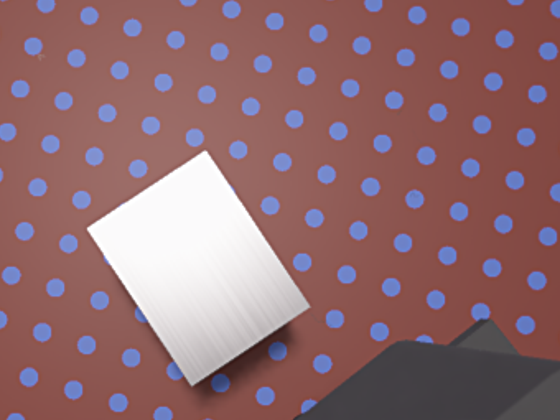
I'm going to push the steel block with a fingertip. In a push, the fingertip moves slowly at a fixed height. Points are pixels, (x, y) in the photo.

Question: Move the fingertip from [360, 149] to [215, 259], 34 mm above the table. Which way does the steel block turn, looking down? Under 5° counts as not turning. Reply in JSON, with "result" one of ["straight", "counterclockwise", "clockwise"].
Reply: {"result": "straight"}
